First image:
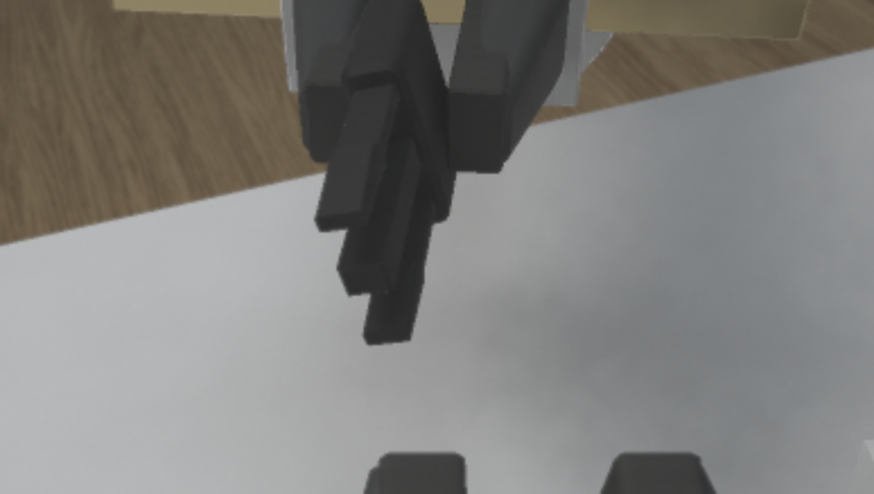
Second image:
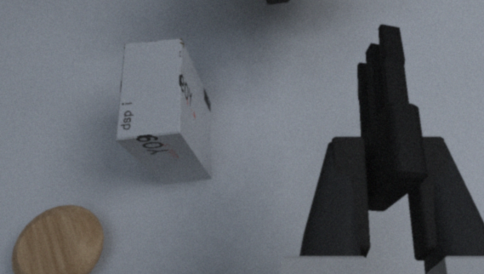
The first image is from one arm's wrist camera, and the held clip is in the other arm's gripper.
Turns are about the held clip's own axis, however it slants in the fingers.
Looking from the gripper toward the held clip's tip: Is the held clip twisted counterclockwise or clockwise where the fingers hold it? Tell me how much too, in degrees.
15° clockwise
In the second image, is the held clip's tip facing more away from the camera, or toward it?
away
